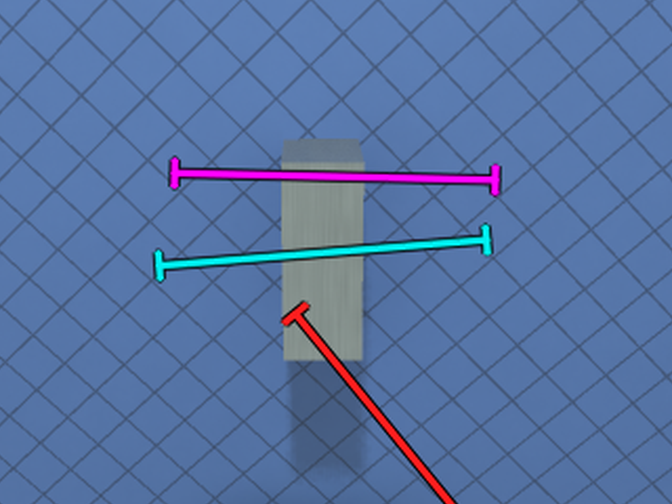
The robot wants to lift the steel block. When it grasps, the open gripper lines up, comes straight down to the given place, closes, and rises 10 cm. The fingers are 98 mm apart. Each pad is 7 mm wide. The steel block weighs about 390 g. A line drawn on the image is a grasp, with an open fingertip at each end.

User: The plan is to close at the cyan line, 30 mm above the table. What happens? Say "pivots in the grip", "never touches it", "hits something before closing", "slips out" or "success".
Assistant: success
